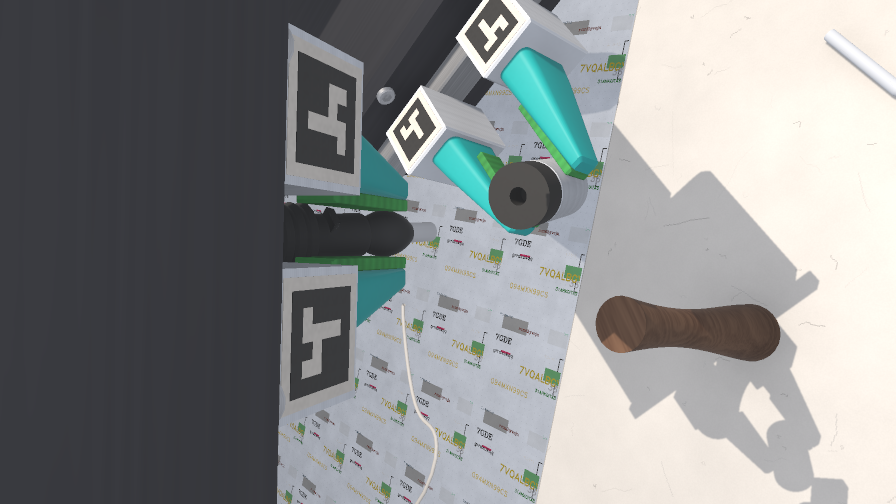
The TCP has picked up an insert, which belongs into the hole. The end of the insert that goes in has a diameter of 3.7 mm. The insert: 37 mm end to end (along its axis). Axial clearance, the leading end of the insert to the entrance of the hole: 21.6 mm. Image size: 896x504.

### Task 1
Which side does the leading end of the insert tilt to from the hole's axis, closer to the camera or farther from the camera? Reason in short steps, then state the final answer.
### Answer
Leading end at [430, 231]
20 mm back along its center line: [341, 235]
If it were straight, that would be at [365, 248]
The difference has a component of 23.1 px farther from the camera
At about 4.55 px/mm, that's 23.1 / 4.55 = 5.1 mm
Its back end leans asin(5.1 / 20) = 15° that way, so its leading end points closer to the camera
Answer: Closer
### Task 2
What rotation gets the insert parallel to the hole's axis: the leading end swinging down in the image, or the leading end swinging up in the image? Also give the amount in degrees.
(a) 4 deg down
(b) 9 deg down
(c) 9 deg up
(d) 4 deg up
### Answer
c
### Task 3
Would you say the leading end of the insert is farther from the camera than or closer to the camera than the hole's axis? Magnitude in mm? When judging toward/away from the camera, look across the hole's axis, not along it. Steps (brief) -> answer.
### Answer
Leading end at [430, 231], hole at [518, 196]
Gap along the axis ≈ 21.6 mm
Pushed straight in, it lands at [484, 217]
Its miss has a component of 37.6 px farther from the camera
Scale that way ≈ 4.14 px/mm
Offset = 37.6 / 4.14 = 9.1 mm
Answer: Farther, 9.1 mm
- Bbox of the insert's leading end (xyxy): [424, 222, 437, 241]
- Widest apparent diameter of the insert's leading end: 19 px
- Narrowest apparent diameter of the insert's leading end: 12 px
